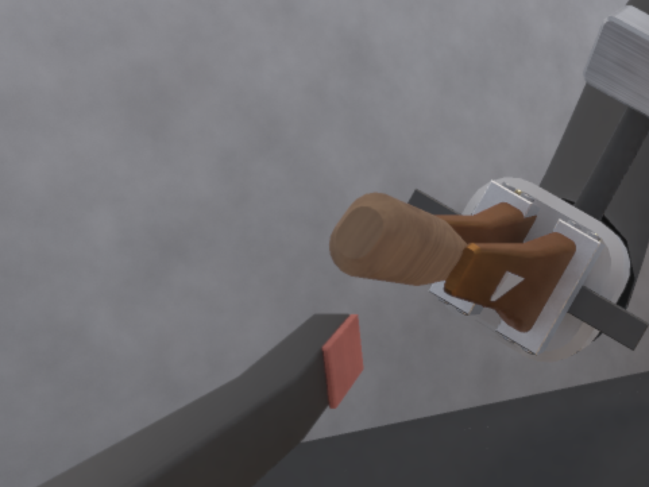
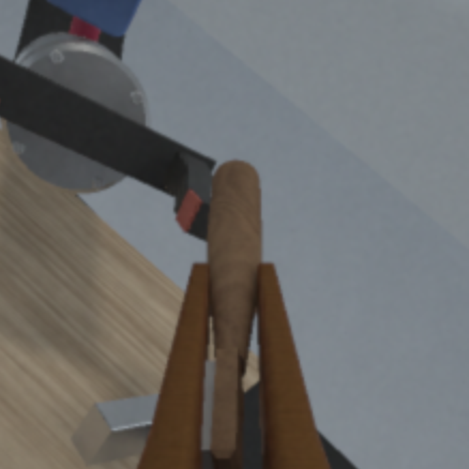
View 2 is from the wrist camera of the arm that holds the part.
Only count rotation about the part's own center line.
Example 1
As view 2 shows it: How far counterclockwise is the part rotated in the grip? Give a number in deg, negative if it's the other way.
6

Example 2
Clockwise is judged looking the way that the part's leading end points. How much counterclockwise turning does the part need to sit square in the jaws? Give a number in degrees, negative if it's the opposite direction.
-6

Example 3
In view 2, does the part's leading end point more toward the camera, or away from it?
Away

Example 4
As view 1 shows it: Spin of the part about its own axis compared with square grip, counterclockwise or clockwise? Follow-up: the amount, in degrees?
6° clockwise

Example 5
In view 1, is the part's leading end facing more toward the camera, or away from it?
Toward

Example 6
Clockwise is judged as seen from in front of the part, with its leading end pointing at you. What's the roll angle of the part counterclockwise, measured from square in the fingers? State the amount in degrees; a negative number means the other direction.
-6
